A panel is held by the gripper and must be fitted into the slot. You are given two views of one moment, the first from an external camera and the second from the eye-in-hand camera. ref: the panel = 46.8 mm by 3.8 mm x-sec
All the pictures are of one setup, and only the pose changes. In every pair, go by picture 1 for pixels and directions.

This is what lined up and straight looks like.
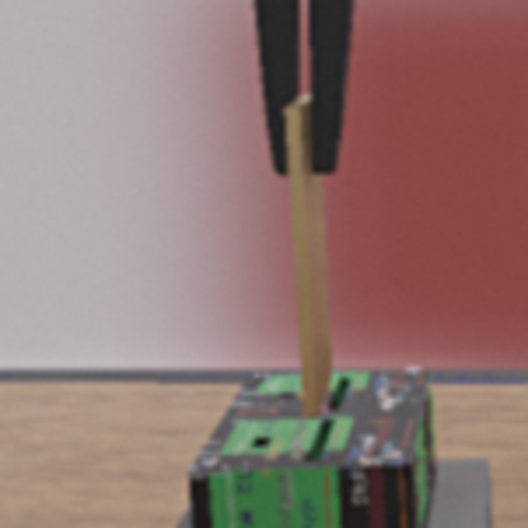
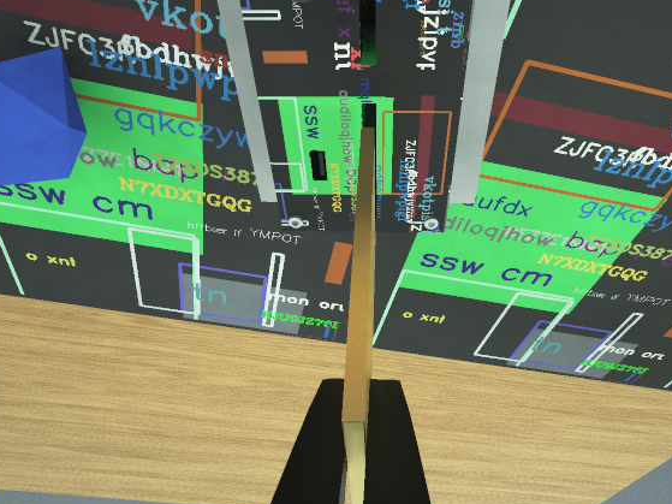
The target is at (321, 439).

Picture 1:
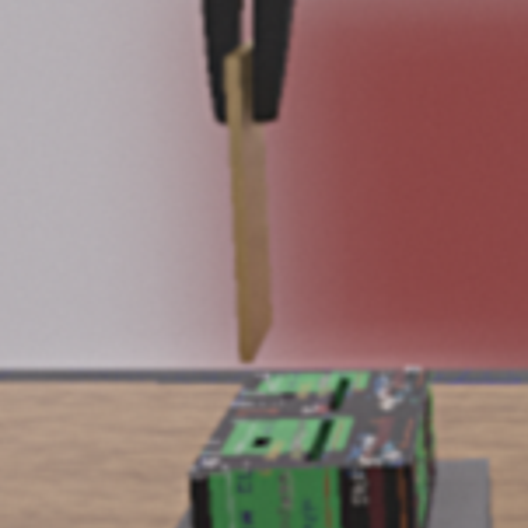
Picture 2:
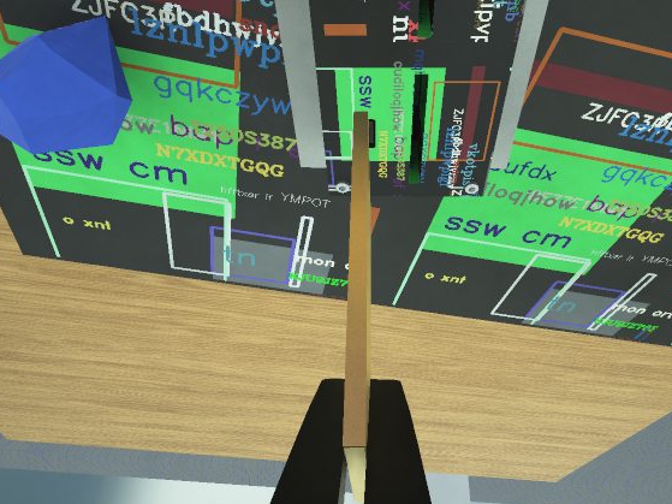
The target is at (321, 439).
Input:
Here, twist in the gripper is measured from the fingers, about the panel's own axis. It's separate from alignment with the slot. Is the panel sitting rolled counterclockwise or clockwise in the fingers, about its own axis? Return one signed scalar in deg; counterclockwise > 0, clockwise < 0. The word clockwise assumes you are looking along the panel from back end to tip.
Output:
0

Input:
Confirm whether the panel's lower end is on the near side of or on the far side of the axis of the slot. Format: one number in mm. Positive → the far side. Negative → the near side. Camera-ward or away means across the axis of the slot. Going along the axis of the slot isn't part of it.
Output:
9.3

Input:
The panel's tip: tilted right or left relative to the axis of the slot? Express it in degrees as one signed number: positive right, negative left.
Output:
-1

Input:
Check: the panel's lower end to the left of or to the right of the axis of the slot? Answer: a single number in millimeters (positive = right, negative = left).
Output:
-16.6

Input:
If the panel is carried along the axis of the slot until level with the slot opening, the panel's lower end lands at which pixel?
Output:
(262, 436)

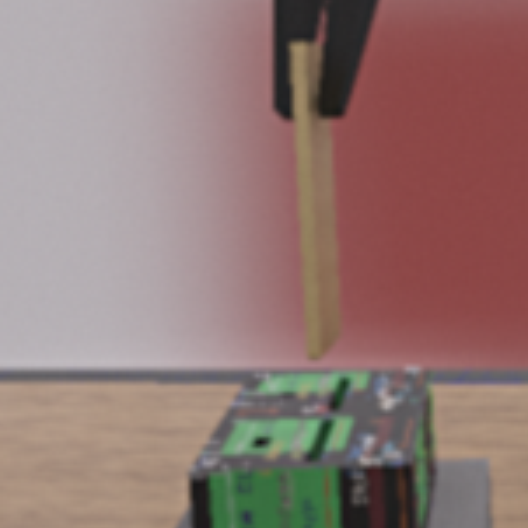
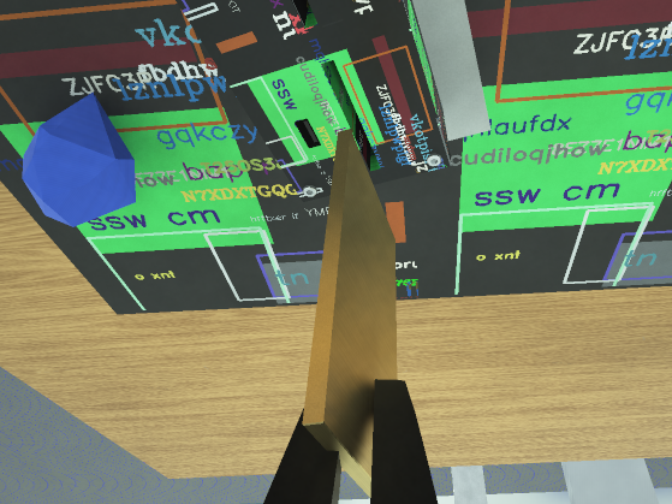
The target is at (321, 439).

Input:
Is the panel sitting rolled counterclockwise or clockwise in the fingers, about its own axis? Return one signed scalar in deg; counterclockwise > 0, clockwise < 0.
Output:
17

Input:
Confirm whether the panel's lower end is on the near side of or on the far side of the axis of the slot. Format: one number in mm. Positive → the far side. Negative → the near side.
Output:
-7.4

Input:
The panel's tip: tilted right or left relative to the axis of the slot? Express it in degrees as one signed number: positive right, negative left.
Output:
0

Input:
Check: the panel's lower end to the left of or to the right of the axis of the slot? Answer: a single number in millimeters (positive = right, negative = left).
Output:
2.5

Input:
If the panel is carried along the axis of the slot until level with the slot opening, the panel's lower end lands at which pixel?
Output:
(330, 445)
